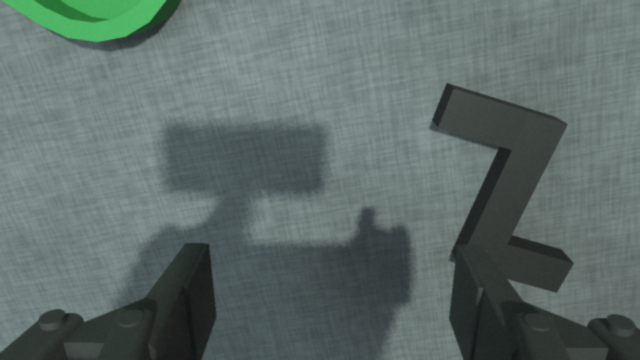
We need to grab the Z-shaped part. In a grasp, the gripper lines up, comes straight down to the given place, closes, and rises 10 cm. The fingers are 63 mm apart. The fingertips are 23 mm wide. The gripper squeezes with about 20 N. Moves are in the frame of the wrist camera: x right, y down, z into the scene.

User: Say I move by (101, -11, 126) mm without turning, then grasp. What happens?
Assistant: It's held firmly, and lifts cleanly.

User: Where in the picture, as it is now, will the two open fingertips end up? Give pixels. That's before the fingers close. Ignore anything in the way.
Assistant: (457, 209) and (579, 210)

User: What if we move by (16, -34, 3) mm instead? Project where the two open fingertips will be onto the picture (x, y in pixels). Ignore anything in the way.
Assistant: (276, 154) and (511, 154)

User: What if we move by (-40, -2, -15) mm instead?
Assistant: (29, 287) and (298, 289)

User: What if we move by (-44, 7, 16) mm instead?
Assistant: (79, 292) and (289, 294)

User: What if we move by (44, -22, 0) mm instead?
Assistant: (378, 198) and (619, 198)

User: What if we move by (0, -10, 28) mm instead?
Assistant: (232, 232) and (428, 233)

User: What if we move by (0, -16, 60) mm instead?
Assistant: (247, 206) and (409, 207)

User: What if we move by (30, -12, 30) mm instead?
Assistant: (325, 225) and (519, 226)
